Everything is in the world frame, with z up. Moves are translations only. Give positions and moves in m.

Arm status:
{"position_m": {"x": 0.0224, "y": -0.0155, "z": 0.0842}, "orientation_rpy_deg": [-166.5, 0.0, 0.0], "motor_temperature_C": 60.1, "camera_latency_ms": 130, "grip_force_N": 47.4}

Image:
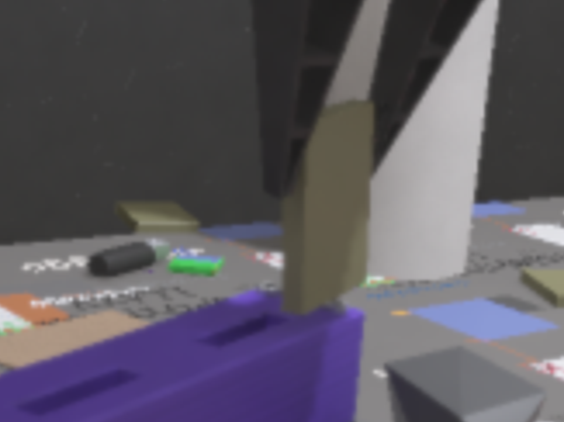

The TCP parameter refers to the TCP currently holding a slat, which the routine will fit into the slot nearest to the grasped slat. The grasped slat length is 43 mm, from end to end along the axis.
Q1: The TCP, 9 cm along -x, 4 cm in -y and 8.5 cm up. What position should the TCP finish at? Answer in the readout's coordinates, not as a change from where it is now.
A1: {"x": -0.0676, "y": -0.0555, "z": 0.1692}
